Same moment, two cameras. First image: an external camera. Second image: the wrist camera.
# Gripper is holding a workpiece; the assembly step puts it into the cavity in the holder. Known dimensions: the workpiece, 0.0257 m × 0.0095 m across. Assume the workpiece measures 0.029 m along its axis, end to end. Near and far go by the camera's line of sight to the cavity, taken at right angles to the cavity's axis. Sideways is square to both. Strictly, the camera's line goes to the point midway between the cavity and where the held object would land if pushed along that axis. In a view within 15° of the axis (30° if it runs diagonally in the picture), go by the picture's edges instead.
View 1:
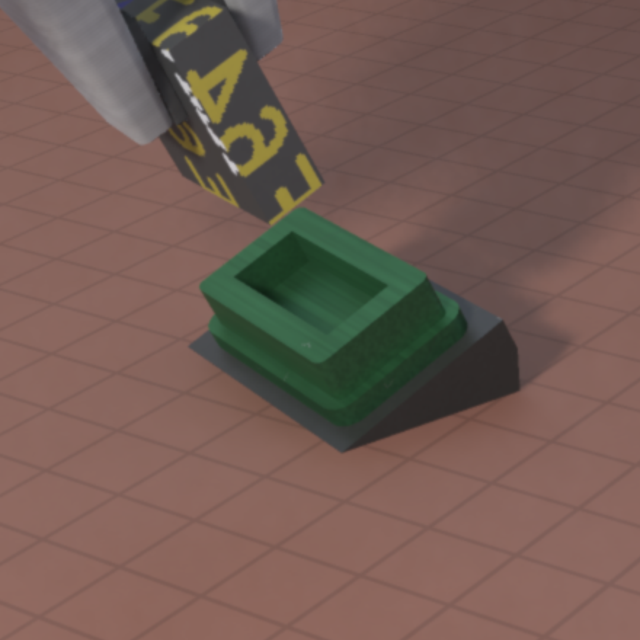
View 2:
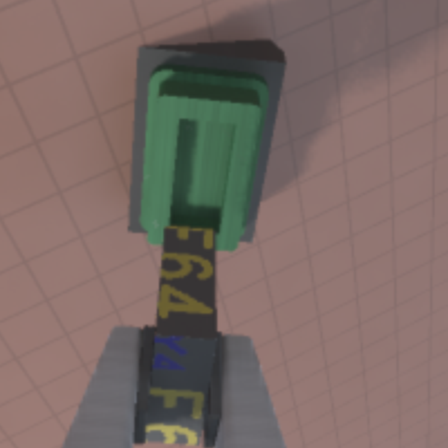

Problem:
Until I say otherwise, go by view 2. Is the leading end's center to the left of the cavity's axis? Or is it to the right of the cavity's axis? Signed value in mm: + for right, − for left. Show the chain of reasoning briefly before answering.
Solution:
Leading end at (183, 281), cavity at (200, 179)
Gap along the axis ≈ 23.9 mm
Pushed straight in, it lands at (186, 211)
Its miss has a component of 13.7 px left
Scale that way ≈ 4.64 px/mm
Offset = 13.7 / 4.64 = 3.0 mm
Answer: -3.0

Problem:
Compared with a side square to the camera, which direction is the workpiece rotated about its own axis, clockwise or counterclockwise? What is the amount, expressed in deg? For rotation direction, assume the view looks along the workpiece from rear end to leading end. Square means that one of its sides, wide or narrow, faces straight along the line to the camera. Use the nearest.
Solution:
Clockwise, 3°

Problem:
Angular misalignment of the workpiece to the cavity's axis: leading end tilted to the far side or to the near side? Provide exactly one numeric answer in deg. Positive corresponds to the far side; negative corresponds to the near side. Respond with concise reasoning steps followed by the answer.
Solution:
Leading end at (183, 281)
20 mm back along its center line: (180, 355)
If it were straight, that would be at (181, 356)
The difference has a component of 1.0 px to the near side
At about 4.04 px/mm, that's 1.0 / 4.04 = 0.2 mm
Its rear end leans asin(0.2 / 20) = 1° that way, so its leading end points to the far side
Answer: +1

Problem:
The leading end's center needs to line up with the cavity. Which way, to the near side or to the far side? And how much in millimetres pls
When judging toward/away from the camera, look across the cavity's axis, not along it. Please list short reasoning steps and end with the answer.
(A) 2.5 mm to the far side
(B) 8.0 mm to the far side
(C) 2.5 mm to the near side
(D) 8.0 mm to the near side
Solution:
View 2: leading end at (183, 281), cavity at (200, 179)
View 1: leading end at (252, 179), cavity at (308, 281)
Let g be the gap along the axis, d the offset away from view 2's camera, and s the offset to the right in view 2
s ≈ -2.9 mm
In view 2 it looks 19.6 mm out along the axis: 0.54 g + 0.84 d + 0.01 s = 19.6
In view 1 it looks 15.8 mm out along the axis: 0.85 g - 0.49 d + 0.19 s = 15.8
Solving: g = 23.9 mm, d = 8.0 mm
Answer: D
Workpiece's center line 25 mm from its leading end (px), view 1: (165, 31)
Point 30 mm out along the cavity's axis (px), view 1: (216, 119)
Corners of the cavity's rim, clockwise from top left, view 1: (233, 277), (291, 231), (388, 285), (327, 335)
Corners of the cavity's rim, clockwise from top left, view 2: (179, 118), (236, 124), (219, 234), (168, 229)
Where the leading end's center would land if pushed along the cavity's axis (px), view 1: (325, 308)

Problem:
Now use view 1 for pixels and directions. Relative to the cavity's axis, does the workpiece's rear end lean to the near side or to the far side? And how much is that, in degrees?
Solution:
Far side, 1°
